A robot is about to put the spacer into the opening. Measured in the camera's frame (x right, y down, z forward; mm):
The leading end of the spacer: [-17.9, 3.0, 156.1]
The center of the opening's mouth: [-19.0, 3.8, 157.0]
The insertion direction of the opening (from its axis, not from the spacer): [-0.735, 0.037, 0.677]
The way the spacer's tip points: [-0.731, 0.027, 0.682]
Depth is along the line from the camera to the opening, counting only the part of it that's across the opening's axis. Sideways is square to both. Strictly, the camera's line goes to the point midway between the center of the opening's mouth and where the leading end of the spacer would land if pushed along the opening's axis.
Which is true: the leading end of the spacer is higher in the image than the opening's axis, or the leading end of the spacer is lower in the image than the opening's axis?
Higher
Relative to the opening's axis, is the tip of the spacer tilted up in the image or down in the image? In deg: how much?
Up, 1°
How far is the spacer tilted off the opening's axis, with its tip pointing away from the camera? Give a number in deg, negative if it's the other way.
0
